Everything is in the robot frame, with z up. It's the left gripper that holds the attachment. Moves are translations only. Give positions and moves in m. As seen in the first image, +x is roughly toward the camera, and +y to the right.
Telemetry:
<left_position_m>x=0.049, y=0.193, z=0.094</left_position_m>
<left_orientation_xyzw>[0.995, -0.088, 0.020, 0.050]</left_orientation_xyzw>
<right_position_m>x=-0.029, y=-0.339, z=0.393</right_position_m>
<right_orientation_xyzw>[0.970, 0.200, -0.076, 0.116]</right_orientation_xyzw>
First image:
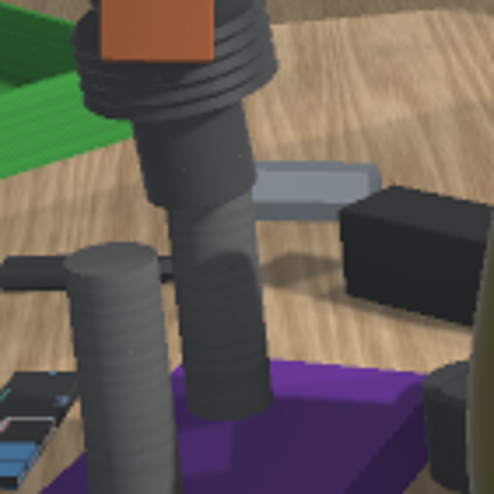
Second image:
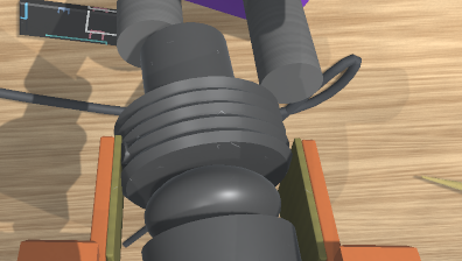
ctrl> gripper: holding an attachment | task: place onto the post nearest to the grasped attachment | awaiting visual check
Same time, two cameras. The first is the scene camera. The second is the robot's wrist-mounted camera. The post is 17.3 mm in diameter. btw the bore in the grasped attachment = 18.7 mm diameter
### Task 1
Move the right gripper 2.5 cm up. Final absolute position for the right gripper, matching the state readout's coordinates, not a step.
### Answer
x=-0.029, y=-0.339, z=0.418
